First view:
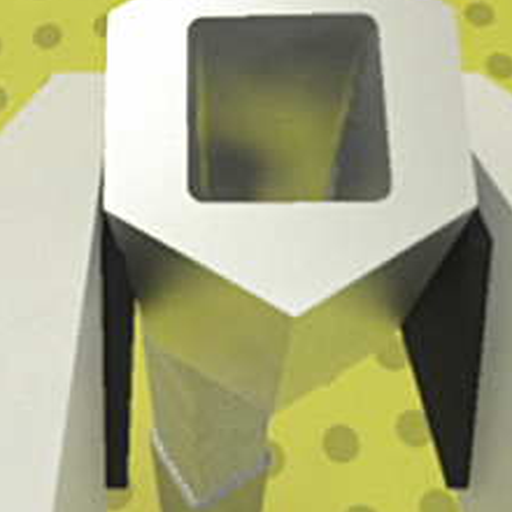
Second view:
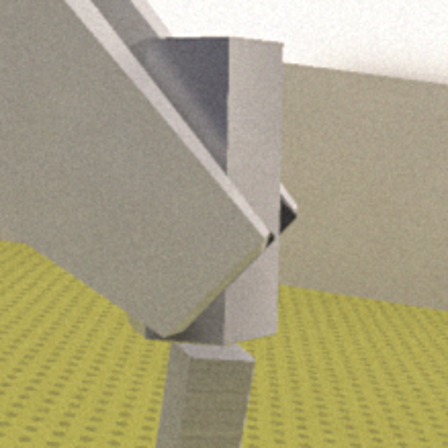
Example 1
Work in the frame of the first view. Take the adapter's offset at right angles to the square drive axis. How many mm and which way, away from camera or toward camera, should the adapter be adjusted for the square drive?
1 mm away from the camera.

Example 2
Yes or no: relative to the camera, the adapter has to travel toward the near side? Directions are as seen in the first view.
No

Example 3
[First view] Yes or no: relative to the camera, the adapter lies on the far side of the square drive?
No

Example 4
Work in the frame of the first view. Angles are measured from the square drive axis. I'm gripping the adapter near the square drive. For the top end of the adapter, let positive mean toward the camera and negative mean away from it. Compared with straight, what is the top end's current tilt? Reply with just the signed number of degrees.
8.4

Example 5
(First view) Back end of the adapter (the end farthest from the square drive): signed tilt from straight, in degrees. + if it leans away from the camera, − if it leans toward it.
-8.4°

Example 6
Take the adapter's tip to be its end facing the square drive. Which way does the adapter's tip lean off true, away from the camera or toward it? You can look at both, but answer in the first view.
Away

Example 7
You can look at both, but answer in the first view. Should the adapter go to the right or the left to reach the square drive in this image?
The left

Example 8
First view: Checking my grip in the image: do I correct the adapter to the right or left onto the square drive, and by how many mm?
Left, 5 mm

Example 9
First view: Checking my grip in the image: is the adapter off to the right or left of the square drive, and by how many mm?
Right, 5 mm

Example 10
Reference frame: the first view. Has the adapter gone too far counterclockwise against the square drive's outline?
No

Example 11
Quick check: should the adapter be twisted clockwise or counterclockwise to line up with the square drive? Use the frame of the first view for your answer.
counterclockwise

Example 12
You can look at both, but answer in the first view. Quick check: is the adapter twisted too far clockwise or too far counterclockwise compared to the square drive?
clockwise
